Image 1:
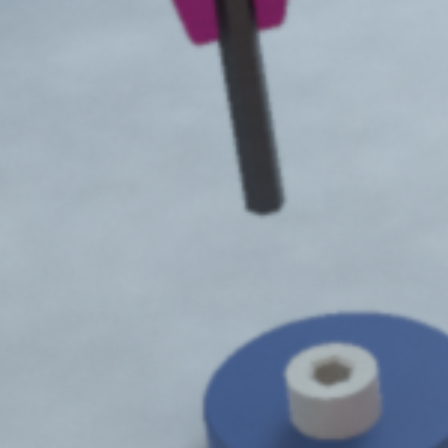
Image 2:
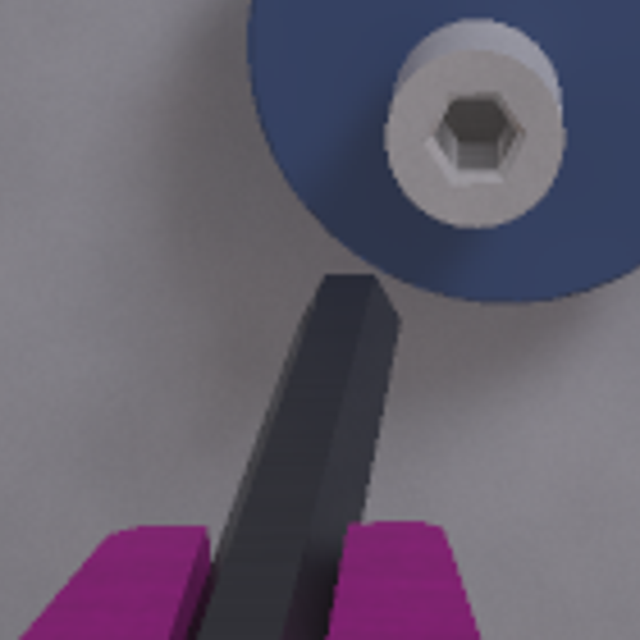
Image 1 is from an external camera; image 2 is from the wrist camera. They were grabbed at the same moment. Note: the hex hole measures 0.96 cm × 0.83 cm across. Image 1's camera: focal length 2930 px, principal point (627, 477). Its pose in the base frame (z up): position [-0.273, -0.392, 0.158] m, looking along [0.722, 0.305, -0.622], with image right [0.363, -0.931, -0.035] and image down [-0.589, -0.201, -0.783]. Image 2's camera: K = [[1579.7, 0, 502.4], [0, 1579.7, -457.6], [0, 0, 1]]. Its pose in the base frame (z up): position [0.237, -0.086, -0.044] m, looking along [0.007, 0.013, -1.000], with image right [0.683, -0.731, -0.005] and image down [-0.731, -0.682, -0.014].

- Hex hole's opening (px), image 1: (331, 370)
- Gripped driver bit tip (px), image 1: (265, 207)
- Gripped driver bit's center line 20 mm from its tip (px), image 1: (252, 122)
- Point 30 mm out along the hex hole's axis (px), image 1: (317, 258)
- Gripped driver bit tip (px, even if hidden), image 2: (350, 318)
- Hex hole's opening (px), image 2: (475, 138)
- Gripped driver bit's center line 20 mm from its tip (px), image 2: (321, 422)
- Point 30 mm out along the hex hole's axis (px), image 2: (467, 252)
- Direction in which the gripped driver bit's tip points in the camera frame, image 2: [0.01, 0.11, 0.99]
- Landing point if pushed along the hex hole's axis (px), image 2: (390, 129)
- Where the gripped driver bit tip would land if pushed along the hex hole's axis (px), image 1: (288, 379)
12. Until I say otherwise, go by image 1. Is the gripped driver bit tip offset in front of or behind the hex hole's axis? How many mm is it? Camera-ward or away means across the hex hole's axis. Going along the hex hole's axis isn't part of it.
1.2 mm in front
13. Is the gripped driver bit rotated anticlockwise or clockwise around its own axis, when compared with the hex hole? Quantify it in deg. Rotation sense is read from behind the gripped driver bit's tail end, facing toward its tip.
2° clockwise
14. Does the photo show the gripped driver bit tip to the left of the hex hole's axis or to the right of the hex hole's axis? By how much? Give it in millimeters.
9.6 mm left
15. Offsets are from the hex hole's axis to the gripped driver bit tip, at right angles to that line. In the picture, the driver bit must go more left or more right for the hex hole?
More right
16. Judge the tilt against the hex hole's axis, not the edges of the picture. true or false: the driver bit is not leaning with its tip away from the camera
true
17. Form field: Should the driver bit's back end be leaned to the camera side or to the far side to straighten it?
The back end should be leaned 5° to the camera side.
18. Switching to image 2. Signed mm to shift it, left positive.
-9.6 mm
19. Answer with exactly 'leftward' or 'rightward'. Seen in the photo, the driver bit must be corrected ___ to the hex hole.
rightward
